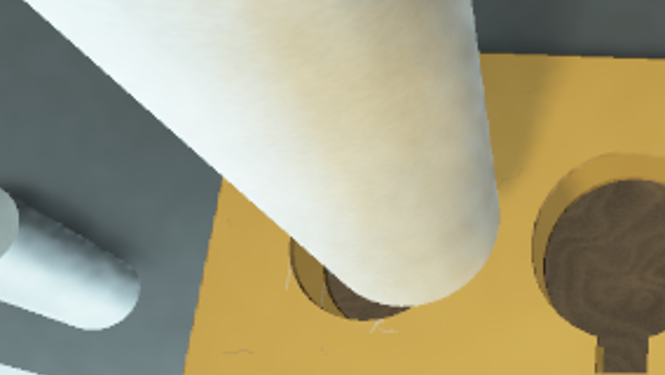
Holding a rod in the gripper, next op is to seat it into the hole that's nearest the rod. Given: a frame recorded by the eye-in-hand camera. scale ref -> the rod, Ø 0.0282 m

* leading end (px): (412, 220)
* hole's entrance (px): (374, 237)
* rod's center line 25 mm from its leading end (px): (394, 185)
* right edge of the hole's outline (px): (457, 238)
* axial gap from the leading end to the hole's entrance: 17.8 mm
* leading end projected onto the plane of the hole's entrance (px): (434, 240)
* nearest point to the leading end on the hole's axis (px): (346, 216)
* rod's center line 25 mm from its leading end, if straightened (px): (372, 183)
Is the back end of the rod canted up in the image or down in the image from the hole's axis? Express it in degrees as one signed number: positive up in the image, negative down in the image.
-1
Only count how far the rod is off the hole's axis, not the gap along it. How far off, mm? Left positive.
-10.7 mm
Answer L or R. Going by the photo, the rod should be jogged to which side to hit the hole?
L
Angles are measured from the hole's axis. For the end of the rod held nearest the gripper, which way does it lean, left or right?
right
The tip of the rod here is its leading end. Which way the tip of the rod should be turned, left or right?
It should be turned to the right.
